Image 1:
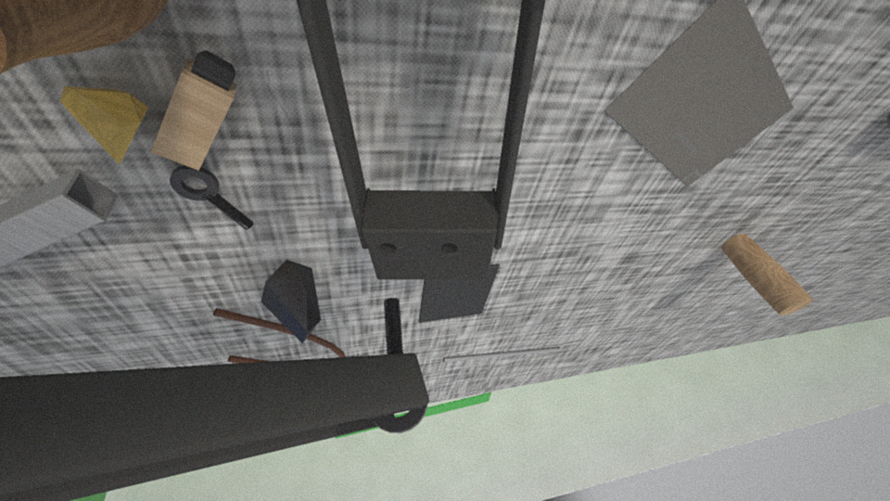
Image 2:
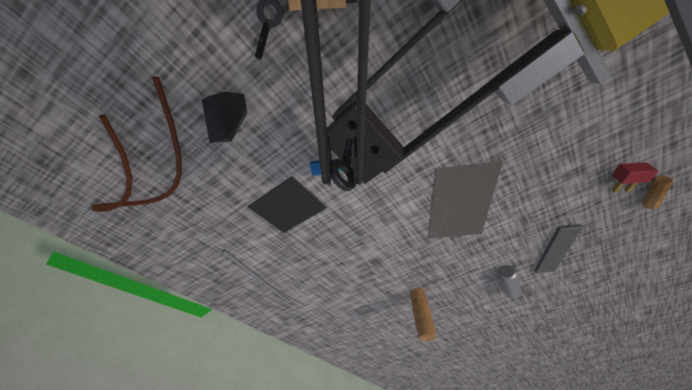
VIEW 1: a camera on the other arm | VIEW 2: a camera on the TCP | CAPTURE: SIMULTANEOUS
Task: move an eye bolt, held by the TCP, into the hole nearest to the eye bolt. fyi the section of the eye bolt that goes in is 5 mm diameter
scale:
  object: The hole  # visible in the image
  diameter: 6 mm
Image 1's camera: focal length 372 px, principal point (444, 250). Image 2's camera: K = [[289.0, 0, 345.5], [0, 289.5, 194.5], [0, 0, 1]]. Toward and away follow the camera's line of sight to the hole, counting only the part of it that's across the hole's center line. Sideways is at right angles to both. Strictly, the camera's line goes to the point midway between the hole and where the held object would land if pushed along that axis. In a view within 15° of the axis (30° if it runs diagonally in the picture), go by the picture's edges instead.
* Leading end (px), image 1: (391, 300)
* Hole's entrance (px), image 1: (388, 248)
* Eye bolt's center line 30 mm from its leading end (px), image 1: (398, 403)
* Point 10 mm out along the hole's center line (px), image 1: (385, 273)
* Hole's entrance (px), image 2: (351, 125)
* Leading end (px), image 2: (350, 142)
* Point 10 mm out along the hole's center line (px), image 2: (348, 131)
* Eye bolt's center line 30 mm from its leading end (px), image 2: (342, 176)
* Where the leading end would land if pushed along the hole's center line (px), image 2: (356, 127)
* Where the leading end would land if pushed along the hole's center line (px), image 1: (396, 246)

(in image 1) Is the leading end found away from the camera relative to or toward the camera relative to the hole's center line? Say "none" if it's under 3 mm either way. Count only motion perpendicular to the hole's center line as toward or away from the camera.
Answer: none

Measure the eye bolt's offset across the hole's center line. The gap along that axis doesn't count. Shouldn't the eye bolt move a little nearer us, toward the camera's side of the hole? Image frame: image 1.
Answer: No

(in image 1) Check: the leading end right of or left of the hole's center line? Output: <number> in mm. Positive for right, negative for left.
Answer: +2.9

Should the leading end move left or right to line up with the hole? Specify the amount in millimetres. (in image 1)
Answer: Left, 2.9 mm

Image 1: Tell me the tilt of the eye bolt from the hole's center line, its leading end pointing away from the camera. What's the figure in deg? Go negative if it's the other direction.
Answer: -1

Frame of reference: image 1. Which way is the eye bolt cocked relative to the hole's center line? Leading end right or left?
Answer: Left

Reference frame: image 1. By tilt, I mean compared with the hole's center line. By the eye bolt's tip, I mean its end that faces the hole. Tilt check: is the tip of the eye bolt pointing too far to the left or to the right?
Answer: left

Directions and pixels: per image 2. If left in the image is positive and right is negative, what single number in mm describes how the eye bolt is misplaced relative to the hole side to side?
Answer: -3.4 mm

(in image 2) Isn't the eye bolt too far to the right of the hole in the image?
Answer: Yes
